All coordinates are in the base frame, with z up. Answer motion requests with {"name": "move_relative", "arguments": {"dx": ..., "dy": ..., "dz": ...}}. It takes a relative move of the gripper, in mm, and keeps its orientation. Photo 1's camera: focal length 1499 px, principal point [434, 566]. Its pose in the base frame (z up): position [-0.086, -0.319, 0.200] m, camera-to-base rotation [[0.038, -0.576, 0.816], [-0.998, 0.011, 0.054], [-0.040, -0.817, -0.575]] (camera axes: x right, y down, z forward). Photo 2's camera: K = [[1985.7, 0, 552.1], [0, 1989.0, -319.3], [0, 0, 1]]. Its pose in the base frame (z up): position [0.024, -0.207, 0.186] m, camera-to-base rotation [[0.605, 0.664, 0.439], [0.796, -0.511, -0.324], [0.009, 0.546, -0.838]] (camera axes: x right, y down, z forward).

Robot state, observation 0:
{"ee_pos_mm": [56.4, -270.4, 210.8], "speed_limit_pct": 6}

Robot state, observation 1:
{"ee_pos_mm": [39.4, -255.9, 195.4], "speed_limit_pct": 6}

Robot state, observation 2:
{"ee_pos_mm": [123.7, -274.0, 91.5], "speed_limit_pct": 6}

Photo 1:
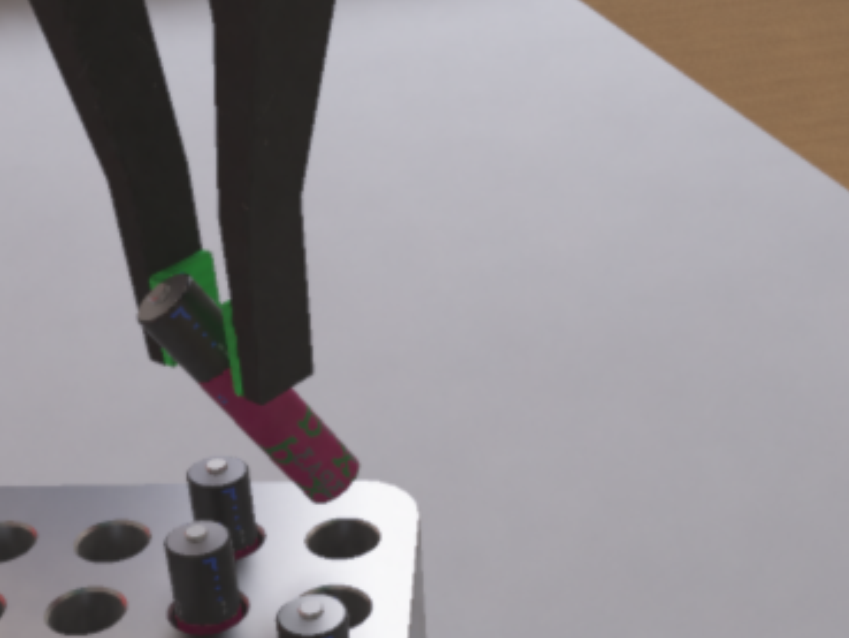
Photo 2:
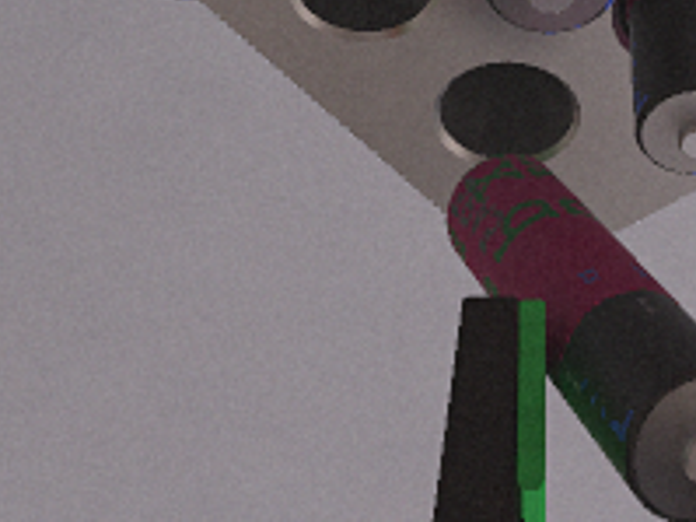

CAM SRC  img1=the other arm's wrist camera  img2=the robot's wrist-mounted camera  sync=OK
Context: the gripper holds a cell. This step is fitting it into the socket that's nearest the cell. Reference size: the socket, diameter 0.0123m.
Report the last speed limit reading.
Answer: 6%
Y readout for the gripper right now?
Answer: -274.0 mm
